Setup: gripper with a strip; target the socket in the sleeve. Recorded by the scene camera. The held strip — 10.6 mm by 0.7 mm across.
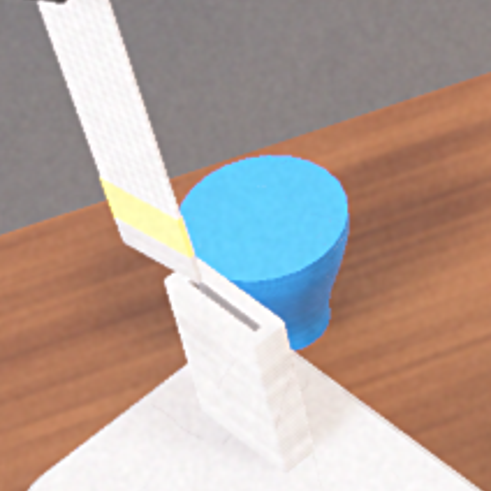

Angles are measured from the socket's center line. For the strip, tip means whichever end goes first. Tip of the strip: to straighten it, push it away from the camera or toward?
Toward
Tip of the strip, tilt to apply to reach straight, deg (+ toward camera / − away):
2°
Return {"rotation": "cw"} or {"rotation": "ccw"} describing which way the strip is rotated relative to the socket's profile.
{"rotation": "ccw"}
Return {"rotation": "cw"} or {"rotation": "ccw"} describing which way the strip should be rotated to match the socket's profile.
{"rotation": "cw"}
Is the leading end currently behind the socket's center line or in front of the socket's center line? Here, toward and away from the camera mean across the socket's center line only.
behind
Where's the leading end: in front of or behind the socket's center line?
behind
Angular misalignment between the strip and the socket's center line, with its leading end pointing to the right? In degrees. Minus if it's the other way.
2
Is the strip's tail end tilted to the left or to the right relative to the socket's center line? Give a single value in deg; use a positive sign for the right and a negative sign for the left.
-2
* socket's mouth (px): (223, 301)
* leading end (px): (163, 260)
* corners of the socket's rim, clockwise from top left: (186, 279), (193, 273), (262, 324), (254, 330)
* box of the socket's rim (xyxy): [186, 273, 262, 330]
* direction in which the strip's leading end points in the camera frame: [0.06, 0.65, 0.76]
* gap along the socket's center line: 0.006 m
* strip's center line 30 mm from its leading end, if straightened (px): (102, 47)
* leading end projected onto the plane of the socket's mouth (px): (174, 301)
